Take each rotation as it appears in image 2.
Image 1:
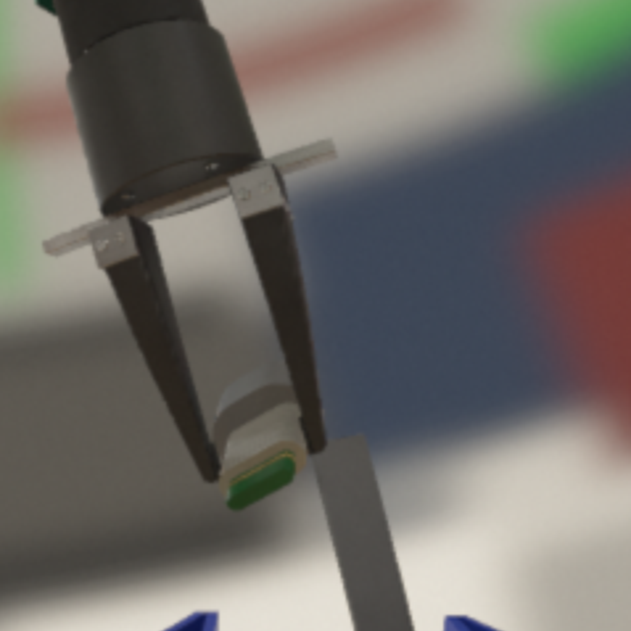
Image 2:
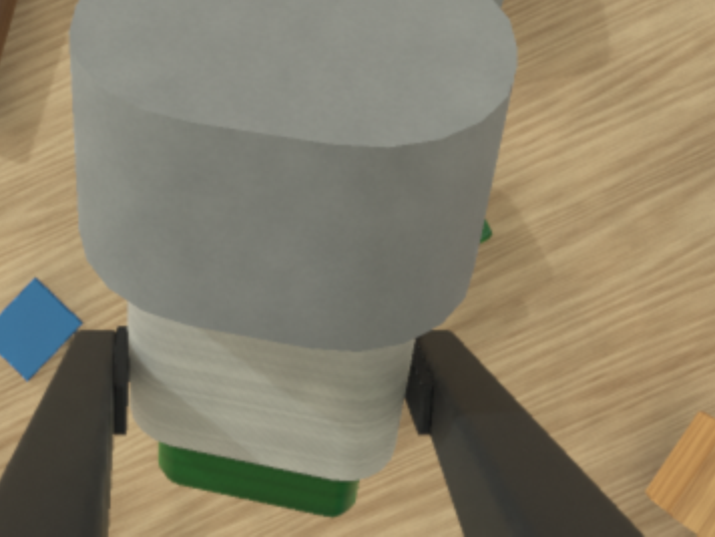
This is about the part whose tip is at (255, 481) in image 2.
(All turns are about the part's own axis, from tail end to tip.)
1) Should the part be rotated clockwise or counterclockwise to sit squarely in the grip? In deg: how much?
Counterclockwise, 14.1°

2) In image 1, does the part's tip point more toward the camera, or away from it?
Toward

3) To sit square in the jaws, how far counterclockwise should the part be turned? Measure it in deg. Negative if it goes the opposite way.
14.1
